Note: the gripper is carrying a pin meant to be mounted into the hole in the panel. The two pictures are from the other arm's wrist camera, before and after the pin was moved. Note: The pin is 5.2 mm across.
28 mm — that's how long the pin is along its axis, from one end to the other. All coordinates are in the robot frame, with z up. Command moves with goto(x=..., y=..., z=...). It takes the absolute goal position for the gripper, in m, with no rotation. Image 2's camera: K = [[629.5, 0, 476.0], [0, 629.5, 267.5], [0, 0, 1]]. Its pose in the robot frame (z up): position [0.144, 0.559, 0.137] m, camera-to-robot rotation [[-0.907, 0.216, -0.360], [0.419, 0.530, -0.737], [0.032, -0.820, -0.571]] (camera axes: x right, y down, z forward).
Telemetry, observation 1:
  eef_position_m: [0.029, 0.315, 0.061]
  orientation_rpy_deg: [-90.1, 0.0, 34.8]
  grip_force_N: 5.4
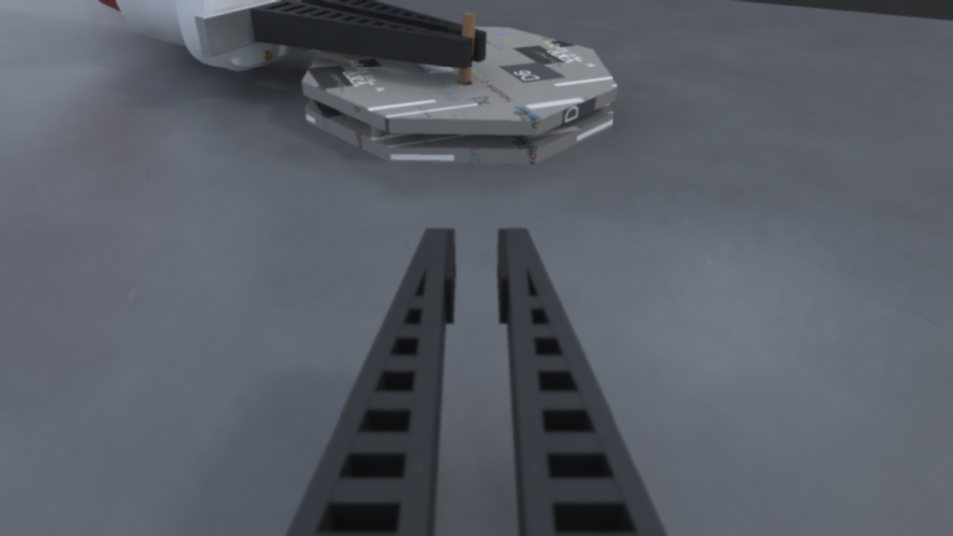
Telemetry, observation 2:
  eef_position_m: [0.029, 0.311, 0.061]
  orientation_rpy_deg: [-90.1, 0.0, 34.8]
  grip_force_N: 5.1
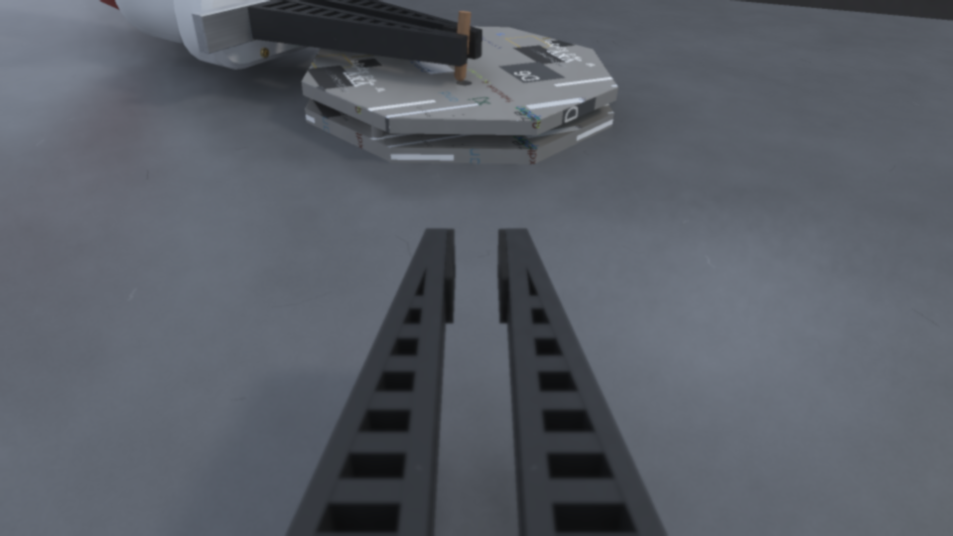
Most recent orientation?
[-90.1, 0.0, 34.8]

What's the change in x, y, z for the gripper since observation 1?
[0.000, -0.004, 0.000]
